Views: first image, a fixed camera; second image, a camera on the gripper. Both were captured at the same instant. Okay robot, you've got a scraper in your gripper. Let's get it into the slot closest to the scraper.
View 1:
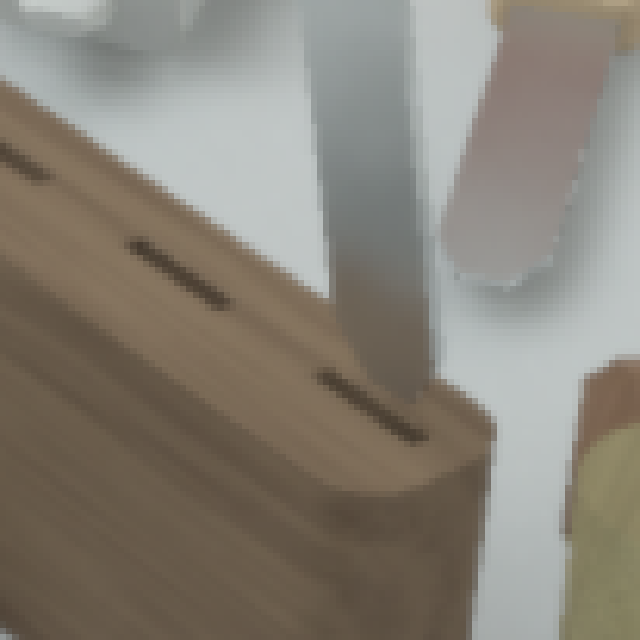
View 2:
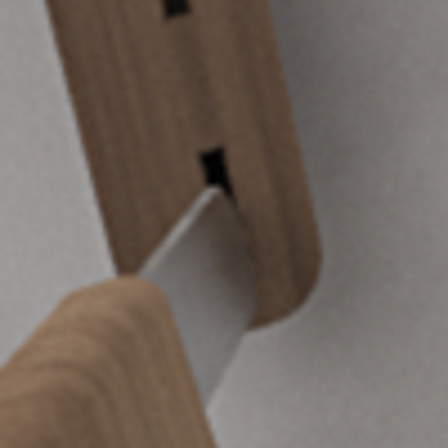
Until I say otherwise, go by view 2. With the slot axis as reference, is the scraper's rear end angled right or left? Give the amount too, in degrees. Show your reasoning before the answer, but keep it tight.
Leading end at (240, 236)
50 mm back along its center line: (173, 339)
If it were straight, that would be at (269, 340)
The difference has a component of 95.1 px left
At about 10.17 px/mm, that's 95.1 / 10.17 = 9.4 mm
Its rear end leans asin(9.4 / 50) = 11° that way, so its leading end points right
So: Left, 11°
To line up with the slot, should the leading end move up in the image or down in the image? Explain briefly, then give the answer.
Leading end at (240, 236), slot at (226, 217)
Gap along the axis ≈ 2.6 mm
Pushed straight in, it lands at (239, 232)
Its miss has a component of 14.6 px down in the image
Scale that way ≈ 8.16 px/mm
Offset = 14.6 / 8.16 = 1.8 mm
So: Up
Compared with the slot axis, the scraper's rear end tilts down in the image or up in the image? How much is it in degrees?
Down, 1°
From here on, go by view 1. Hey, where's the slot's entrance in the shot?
(371, 404)
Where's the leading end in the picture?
(393, 391)
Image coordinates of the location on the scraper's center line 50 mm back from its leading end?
(358, 39)
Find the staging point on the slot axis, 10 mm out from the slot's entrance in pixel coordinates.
(379, 332)
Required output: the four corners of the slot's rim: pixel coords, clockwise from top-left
(312, 374), (332, 366), (431, 434), (411, 443)
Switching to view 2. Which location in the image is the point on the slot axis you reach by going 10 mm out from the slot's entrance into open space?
(231, 233)
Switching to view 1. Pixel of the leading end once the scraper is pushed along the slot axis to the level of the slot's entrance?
(391, 410)
